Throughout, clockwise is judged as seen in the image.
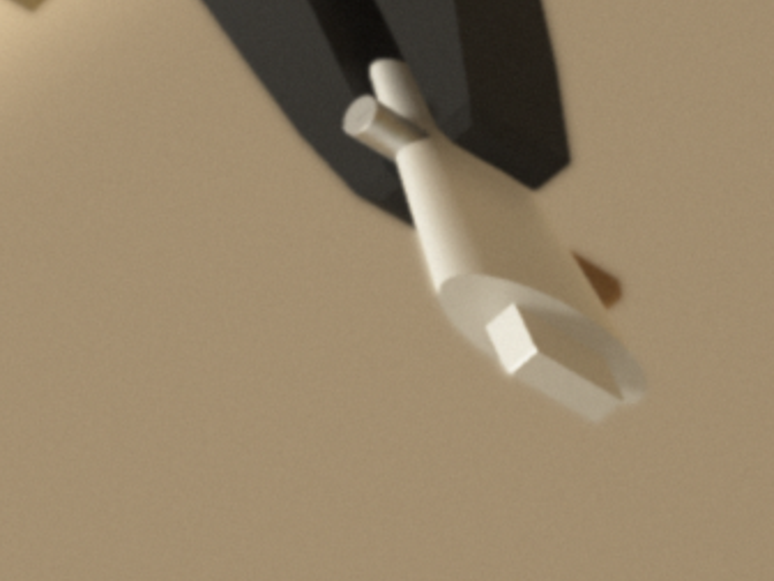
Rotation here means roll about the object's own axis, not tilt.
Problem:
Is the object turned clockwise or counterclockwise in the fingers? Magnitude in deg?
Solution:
Counterclockwise, 1°
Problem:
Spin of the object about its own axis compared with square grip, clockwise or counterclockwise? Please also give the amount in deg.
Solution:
Counterclockwise, 1°
